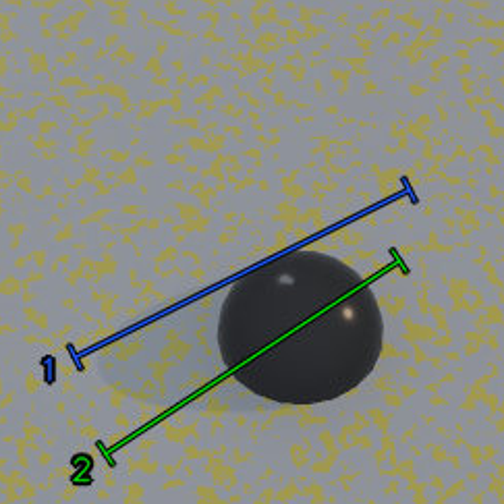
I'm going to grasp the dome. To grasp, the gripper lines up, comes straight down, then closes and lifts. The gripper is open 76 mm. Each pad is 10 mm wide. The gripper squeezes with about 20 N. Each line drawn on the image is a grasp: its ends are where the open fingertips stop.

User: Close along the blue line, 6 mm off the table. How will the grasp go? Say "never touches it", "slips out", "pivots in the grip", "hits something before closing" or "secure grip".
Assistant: slips out
